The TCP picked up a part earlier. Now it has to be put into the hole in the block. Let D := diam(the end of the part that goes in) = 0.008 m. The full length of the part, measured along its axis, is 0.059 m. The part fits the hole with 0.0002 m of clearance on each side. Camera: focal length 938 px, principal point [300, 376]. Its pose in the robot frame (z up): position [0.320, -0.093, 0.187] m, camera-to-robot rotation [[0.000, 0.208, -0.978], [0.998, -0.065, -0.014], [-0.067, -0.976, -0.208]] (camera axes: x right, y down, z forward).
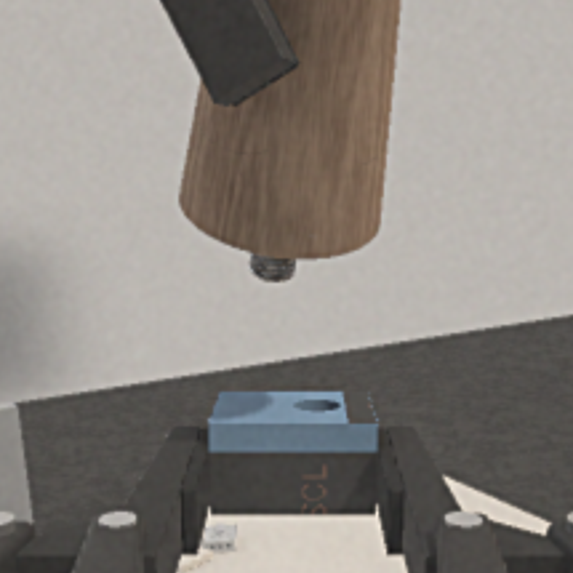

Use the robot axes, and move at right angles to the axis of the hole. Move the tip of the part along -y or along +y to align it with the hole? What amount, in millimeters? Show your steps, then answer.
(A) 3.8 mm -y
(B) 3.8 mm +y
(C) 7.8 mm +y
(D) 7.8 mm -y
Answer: Move right ≈ 7.8 mm, along [-0.01, 1.00, -0.07]
Move to the far side ≈ 2.3 mm, along [-1.00, -0.01, 0.01]
y: 7.8 × 1.0 + 2.3 × -0.01 = 7.8 mm
=> C

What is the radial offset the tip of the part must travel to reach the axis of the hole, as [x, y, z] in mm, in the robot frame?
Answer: [-2.4, 7.8, -0.5]

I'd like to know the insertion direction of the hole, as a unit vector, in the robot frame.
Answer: [-0.01, -0.07, -1.00]

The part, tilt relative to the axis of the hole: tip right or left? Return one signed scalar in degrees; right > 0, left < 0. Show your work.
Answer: Tip at [271, 271]
30 mm back along its center line: [295, 99]
If it were straight, that would be at [270, 84]
The difference has a component of 26.1 px right
At about 6.46 px/mm, that's 26.1 / 6.46 = 4.0 mm
Its rear end leans asin(4.0 / 30) = 8° that way, so its tip points left
=> -8

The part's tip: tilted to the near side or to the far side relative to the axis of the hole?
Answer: Far side

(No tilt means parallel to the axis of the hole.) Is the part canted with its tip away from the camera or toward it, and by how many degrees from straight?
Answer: Tip away from the camera, 25°

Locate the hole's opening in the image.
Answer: [317, 405]

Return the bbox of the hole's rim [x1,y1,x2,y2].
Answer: [293, 399, 341, 411]

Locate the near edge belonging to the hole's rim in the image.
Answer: [317, 411]

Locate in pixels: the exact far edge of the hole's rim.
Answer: [316, 399]

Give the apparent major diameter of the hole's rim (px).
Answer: 47 px

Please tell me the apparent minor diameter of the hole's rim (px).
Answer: 12 px

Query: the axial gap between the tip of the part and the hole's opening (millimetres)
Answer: 23.8 mm

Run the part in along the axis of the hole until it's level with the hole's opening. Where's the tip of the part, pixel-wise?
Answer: [272, 408]

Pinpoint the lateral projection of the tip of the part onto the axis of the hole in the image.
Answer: [317, 269]
